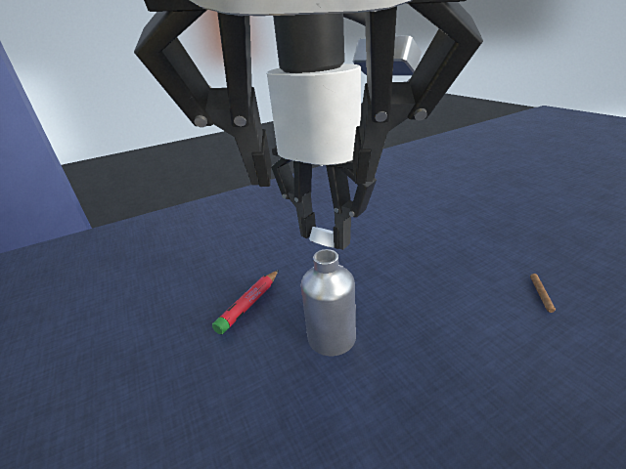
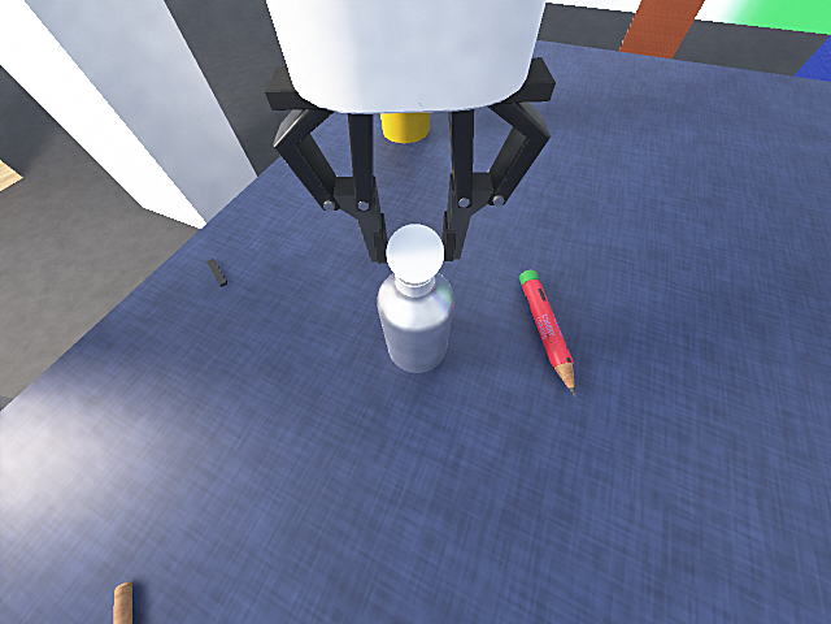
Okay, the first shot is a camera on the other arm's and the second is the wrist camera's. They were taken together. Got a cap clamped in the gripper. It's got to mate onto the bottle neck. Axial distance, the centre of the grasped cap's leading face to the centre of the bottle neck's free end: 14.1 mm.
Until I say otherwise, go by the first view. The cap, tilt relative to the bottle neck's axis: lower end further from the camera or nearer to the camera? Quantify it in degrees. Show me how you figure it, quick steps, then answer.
If it were straight, the cap would be seen about 57° from end-on
It's seen about 83° from end-on
Its upper end leans 83 - 57 = 26° further from the camera, so its lower end points nearer to the camera
Answer: 26 deg nearer

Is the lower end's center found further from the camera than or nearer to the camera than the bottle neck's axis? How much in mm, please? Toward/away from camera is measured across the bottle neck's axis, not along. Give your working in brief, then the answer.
The first view: lower end at (324,243), bottle neck at (325,256)
The second view: lower end at (415,256), bottle neck at (414,270)
Let g be the gap along the axis, d the offset away from the first view's camera, and s the offset to the right in the first view
s ≈ -0.1 mm
In the first view it looks 12.1 mm out along the axis: 0.81 g + 0.58 d = 12.1
In the second view it looks 7.9 mm out along the axis: 0.61 g - 0.63 d - 0.47 s = 7.9
Solving: g = 14.1 mm, d = 1.2 mm
Answer: 1.2 mm further

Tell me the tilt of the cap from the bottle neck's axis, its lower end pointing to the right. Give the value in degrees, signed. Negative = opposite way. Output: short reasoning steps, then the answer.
Lower end at (324,243)
10 mm back along its center line: (327,233)
If it were straight, that would be at (324,235)
The difference has a component of 3.4 px to the right
At about 1.04 px/mm, that's 3.4 / 1.04 = 3.3 mm
Its upper end leans asin(3.3 / 10) = 19° that way, so its lower end points to the left
Answer: -19

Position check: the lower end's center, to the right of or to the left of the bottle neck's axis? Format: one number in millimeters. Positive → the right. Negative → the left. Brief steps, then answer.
Lower end at (324,243), bottle neck at (325,256)
Gap along the axis ≈ 14.1 mm
Pushed straight on, it lands at (325,255)
Its miss has a component of 0.1 px to the left
Scale that way ≈ 1.01 px/mm
Offset = 0.1 / 1.01 = 0.1 mm
Answer: -0.1

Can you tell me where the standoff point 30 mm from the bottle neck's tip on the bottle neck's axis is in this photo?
(323,230)

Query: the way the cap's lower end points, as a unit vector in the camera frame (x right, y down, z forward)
[-0.26, 0.96, 0.10]

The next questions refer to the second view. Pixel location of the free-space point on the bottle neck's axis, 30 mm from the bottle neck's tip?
(413,235)

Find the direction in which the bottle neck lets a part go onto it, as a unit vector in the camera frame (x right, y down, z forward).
[0.02, 0.51, 0.86]

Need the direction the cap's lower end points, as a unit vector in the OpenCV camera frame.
[0.02, -0.02, 1.00]

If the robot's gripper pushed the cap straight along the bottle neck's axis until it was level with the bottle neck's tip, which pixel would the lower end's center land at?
(415,271)
